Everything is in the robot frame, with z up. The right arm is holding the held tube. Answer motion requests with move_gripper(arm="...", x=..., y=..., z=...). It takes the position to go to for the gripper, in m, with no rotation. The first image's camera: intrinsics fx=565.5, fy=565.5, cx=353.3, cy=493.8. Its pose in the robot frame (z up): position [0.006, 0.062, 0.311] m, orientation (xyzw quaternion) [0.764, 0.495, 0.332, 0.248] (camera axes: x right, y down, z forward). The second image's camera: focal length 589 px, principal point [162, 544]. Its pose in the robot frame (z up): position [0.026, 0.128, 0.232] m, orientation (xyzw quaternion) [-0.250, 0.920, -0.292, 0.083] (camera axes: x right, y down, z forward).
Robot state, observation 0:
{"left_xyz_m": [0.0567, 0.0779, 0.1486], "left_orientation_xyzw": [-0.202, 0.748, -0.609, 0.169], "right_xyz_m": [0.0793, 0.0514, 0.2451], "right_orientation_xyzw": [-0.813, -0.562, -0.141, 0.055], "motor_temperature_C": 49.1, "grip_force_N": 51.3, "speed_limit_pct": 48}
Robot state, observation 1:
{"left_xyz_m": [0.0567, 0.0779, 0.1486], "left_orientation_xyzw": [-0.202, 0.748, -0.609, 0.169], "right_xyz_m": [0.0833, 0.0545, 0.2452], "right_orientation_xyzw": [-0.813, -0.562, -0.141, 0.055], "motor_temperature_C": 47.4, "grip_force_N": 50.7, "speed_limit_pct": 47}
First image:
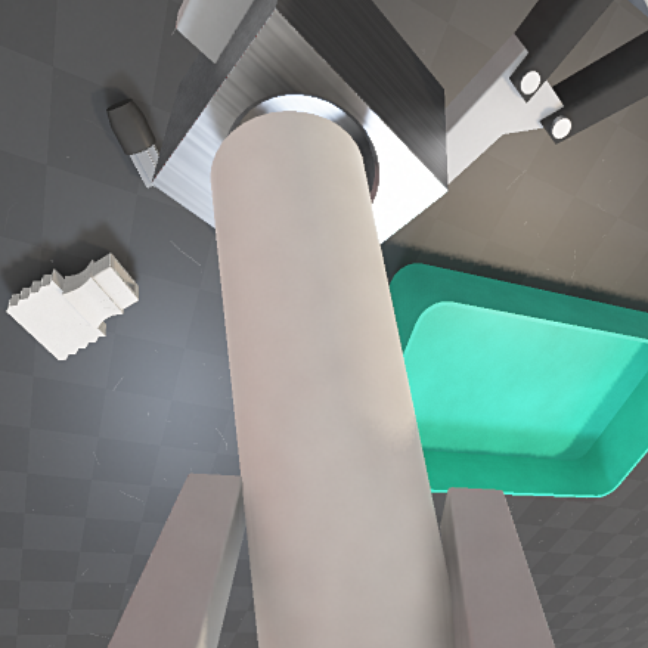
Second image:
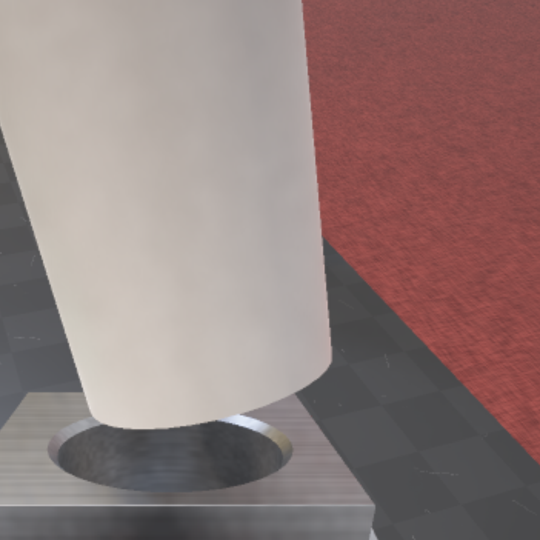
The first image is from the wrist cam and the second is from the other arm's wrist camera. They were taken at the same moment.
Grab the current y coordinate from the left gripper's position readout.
0.0779

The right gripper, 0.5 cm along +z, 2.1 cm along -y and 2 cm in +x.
move_gripper(arm="right", x=0.1033, y=0.0335, z=0.2502)

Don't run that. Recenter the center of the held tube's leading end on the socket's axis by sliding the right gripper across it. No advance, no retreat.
move_gripper(arm="right", x=0.0888, y=0.0549, z=0.2441)

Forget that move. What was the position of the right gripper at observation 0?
[0.0793, 0.0514, 0.2451]
